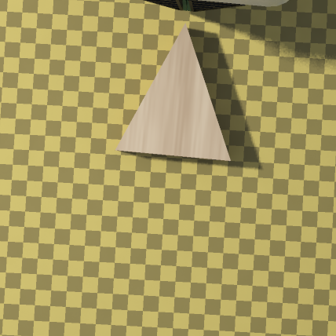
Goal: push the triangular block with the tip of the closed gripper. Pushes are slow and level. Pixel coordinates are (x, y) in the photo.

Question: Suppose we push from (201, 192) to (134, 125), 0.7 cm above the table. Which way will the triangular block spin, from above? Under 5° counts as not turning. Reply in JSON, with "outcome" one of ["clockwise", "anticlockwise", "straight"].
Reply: {"outcome": "clockwise"}
